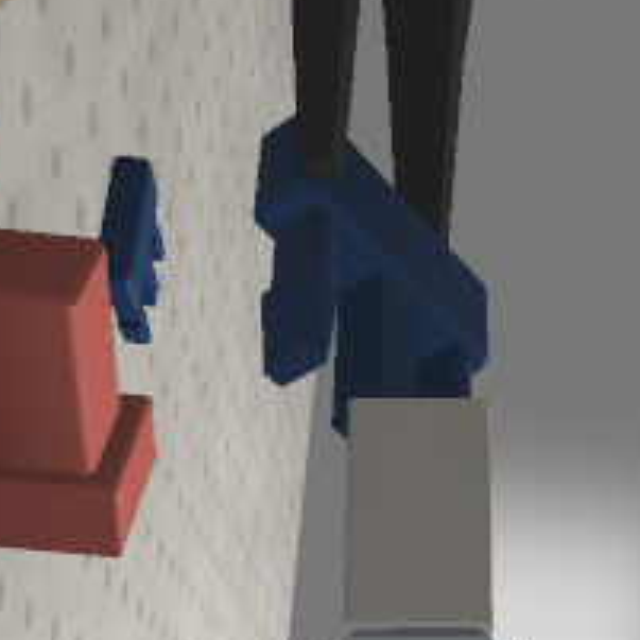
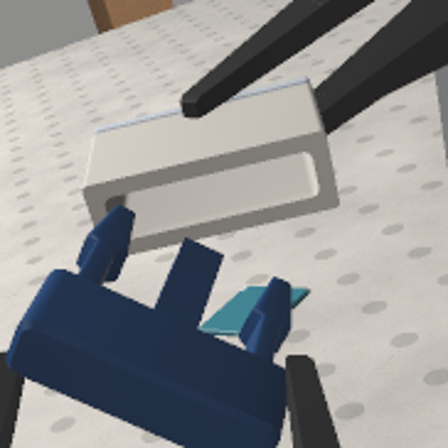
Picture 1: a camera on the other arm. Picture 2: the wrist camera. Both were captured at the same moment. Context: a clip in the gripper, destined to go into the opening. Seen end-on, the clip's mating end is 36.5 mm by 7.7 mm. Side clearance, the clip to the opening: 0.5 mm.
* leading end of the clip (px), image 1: [373, 433]
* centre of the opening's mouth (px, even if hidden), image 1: [423, 494]
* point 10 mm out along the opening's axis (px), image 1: [423, 421]
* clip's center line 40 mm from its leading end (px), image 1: [380, 220]
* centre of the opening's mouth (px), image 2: [211, 197]
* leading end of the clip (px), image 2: [197, 261]
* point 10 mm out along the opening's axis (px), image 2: [213, 221]
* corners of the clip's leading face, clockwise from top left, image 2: [116, 203], [292, 284], [274, 317], [102, 238]
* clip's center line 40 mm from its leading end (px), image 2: [142, 401]
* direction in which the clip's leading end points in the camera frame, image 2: [0.17, -0.58, 0.80]
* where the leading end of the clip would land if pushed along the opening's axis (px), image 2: [196, 234]
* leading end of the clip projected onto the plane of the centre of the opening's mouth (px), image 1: [372, 510]
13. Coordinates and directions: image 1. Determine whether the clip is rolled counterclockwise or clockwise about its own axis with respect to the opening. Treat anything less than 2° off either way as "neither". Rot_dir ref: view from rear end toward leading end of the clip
clockwise
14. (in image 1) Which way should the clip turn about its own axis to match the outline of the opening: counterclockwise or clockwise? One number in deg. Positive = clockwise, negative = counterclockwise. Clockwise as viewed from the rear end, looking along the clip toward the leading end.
-37
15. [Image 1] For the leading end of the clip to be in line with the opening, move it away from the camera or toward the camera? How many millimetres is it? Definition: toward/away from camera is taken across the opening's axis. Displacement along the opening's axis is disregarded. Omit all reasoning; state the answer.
toward, 4.6 mm
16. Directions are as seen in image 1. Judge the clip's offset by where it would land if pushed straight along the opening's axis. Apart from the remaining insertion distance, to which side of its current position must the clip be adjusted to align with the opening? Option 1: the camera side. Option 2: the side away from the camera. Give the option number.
1
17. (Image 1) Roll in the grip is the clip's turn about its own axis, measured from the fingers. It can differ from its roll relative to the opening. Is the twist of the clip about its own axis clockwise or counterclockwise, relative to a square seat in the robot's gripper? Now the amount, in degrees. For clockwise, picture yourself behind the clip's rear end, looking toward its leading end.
clockwise, 21°
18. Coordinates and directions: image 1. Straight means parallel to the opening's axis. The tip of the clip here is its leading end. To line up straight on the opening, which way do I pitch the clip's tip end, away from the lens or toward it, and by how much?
Away from the lens, 12°
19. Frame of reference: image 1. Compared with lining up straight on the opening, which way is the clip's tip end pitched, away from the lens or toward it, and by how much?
Toward the lens, 12°
